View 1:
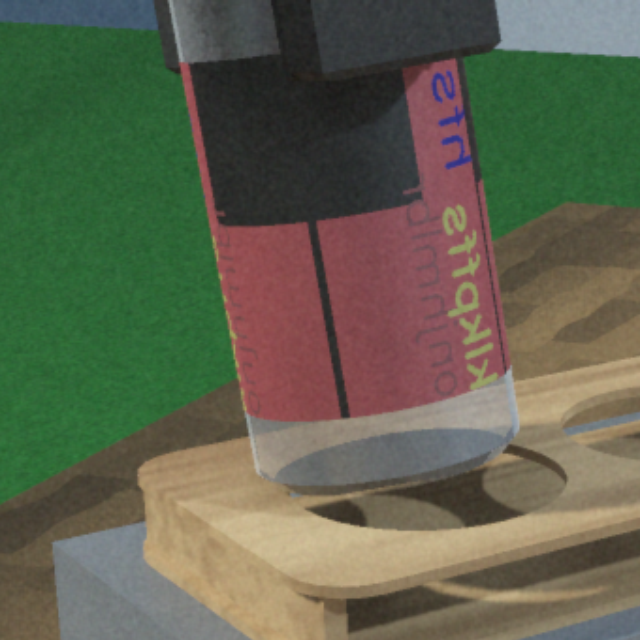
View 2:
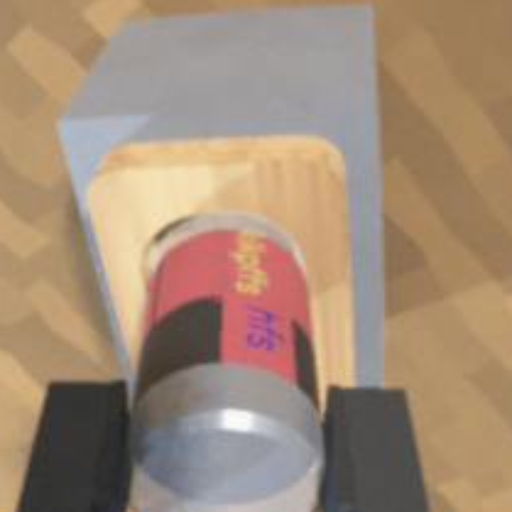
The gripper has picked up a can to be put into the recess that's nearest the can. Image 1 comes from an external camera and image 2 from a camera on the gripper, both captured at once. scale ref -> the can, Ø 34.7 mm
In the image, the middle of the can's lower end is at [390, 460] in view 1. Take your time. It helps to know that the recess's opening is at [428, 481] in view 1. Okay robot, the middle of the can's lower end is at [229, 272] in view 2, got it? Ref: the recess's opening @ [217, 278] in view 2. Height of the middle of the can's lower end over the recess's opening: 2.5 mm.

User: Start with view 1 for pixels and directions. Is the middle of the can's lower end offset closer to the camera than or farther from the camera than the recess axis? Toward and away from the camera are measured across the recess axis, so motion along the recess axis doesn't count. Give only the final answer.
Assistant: farther
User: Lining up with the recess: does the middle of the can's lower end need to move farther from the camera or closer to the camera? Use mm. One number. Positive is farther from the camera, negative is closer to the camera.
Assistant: -1
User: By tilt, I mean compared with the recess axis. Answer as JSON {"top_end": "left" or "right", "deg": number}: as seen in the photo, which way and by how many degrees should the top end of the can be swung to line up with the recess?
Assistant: {"top_end": "right", "deg": 7}
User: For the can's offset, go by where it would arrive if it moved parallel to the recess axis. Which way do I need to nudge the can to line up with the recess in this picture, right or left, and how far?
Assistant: Right, 5 mm
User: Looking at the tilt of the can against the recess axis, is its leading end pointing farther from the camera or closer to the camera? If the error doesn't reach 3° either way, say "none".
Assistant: closer
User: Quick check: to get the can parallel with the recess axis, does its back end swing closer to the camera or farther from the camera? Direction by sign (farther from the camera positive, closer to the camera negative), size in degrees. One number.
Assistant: -5
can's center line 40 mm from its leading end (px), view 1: [338, 156]
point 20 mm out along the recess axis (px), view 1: [424, 333]
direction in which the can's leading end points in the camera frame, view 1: [0.14, 0.96, 0.25]
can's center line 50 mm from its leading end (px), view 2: [226, 421]
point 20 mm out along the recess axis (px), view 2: [203, 334]
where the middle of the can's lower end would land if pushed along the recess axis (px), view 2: [230, 266]
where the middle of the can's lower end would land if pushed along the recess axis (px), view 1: [391, 478]
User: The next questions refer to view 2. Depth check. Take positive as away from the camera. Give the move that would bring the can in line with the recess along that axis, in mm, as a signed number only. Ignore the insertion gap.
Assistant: +4
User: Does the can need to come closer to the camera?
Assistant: No.
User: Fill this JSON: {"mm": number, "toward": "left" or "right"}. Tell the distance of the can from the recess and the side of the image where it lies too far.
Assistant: {"mm": 2, "toward": "right"}
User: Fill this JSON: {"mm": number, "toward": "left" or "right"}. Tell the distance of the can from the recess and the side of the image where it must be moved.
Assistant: {"mm": 2, "toward": "left"}
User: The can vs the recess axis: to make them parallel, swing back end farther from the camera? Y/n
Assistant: yes
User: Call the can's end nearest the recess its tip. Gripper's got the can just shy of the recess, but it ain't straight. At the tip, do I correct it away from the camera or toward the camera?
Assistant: Toward
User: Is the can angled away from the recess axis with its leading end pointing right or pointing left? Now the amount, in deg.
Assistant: left, 6°
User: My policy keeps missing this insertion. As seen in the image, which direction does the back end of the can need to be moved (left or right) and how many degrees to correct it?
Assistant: Left, 6 degrees
